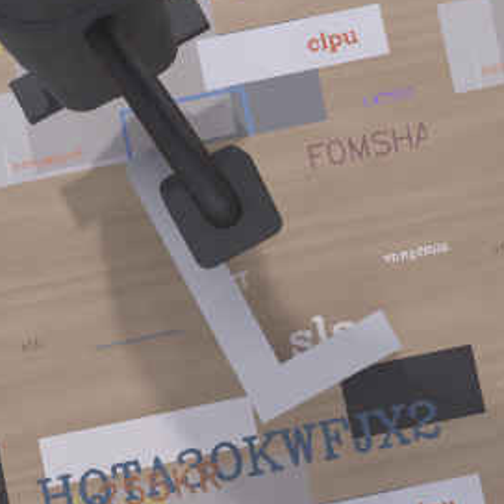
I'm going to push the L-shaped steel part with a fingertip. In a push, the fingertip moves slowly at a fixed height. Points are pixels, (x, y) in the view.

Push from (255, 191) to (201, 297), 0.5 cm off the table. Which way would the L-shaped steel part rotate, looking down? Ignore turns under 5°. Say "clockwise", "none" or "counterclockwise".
counterclockwise
